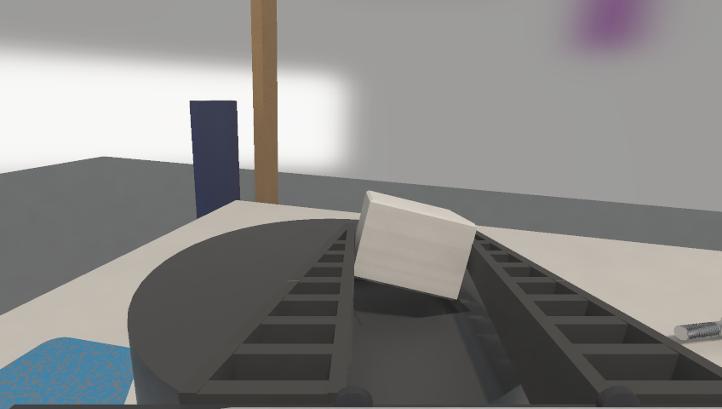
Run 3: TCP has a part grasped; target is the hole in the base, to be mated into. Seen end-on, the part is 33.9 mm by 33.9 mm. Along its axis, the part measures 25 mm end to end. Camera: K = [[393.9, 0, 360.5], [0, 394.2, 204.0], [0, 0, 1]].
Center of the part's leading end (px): (397, 274)
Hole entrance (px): (395, 289)
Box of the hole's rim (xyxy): [337, 266, 462, 321]
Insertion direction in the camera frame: [-0.05, 0.96, 0.27]
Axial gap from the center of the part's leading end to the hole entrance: 6.6 mm
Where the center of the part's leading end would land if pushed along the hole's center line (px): (396, 290)
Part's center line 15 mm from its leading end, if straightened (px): (401, 234)
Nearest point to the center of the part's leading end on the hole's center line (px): (396, 272)

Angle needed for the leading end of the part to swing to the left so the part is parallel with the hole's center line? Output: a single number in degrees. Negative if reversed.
-9.8

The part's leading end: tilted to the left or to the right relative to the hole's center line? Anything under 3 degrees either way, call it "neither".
Left

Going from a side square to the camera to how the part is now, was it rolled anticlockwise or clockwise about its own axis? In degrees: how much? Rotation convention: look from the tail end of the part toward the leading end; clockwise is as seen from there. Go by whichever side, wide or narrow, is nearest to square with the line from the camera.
10.7 degrees anticlockwise

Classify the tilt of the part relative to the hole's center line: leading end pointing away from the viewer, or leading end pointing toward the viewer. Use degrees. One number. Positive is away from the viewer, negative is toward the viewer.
-10.2

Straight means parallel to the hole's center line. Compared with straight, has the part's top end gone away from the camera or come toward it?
Away

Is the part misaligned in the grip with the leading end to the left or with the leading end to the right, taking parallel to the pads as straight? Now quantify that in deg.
13.7 degrees left

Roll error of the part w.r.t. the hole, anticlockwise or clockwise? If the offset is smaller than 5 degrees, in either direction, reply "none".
Clockwise
